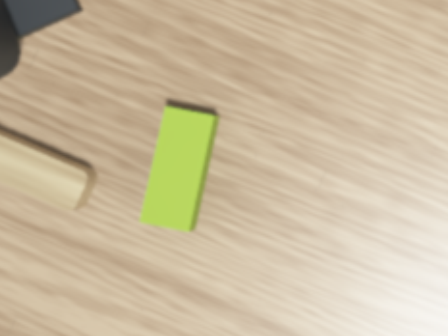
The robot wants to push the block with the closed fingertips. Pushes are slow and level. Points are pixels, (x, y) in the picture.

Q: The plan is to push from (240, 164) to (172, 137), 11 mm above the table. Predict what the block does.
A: It slides, and turns counterclockwise by about 45° (seen from above).
